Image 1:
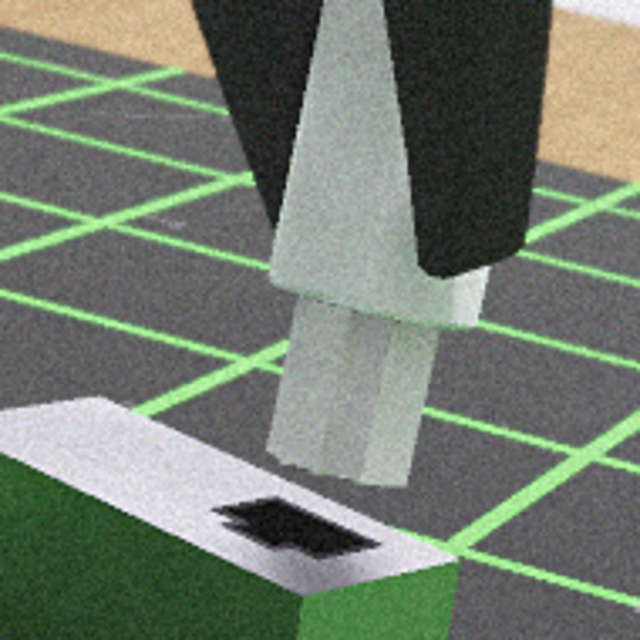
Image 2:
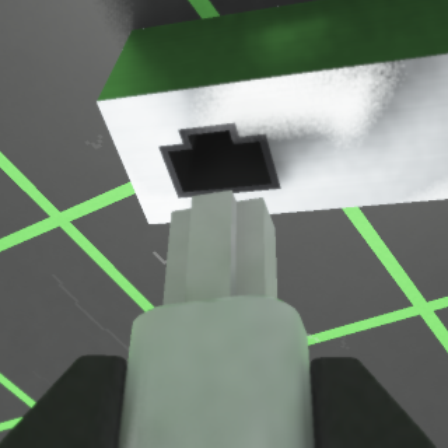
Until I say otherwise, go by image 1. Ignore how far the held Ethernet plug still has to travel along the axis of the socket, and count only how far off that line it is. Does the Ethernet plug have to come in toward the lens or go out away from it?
in
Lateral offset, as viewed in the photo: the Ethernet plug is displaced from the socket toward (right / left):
Right
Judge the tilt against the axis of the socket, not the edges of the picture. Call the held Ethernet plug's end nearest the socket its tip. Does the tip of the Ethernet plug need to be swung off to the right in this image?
Yes.
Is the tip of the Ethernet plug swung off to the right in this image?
No.
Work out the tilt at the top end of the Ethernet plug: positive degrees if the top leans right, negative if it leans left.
+3°
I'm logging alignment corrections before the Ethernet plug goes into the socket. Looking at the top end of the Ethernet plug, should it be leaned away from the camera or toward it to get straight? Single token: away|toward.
toward
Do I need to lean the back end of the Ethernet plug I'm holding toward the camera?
Yes.
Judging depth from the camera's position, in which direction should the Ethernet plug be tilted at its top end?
Toward the camera's position
